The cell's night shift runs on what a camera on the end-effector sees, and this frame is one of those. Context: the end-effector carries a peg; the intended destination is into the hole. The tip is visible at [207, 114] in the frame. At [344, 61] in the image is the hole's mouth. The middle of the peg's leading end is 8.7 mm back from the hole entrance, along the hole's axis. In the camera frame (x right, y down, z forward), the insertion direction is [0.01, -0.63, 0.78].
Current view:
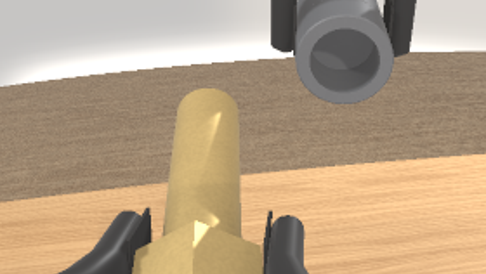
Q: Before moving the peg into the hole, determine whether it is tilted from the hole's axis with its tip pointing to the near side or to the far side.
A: Near side
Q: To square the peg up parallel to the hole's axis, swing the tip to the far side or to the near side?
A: Far side
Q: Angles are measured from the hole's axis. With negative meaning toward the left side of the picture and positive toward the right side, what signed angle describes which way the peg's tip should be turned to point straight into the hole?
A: +6°
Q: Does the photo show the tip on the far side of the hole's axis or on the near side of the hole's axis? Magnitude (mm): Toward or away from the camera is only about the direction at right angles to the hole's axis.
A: 13.2 mm to the far side
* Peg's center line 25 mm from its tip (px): [204, 177]
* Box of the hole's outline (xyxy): [309, 28, 380, 92]
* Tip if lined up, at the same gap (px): [347, 76]
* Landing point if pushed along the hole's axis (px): [212, 98]
